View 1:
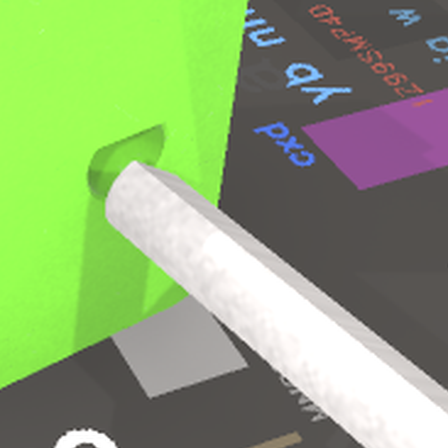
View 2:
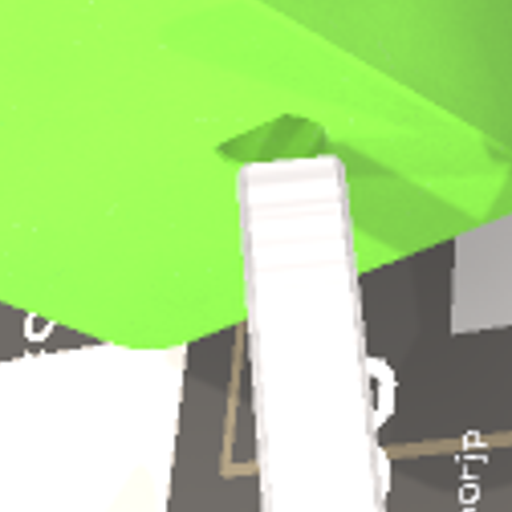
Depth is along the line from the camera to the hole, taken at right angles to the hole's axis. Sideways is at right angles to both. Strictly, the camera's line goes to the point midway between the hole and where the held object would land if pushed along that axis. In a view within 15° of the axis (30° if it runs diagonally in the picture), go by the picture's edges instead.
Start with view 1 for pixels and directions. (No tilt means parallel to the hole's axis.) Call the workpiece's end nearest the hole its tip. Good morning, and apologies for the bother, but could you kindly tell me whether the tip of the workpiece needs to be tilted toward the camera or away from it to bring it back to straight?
Away

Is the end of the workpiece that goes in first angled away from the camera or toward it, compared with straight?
toward

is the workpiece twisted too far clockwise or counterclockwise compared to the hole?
clockwise

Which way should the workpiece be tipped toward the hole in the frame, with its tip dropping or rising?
rising

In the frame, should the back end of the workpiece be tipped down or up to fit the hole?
down

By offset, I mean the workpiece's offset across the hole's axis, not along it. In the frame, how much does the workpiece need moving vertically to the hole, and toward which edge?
2 mm, toward the top edge

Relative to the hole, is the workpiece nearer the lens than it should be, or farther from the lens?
Farther

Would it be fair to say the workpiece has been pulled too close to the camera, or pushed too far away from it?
pushed
